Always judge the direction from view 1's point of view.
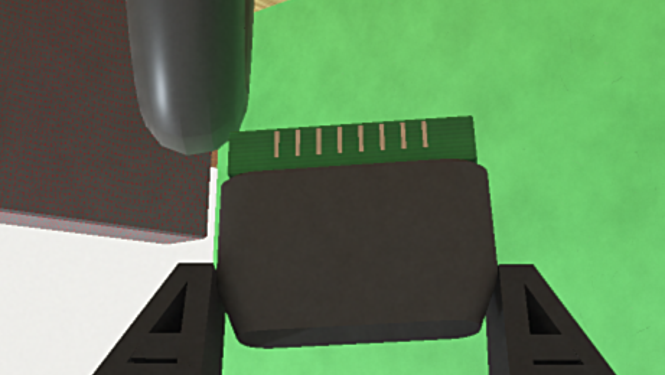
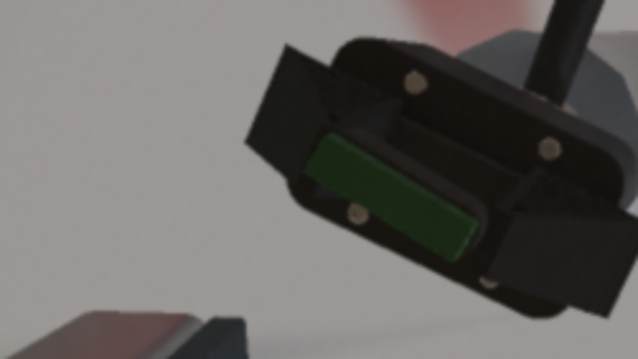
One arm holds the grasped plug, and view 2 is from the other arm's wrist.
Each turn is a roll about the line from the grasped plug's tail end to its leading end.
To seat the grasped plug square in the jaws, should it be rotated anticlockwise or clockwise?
clockwise
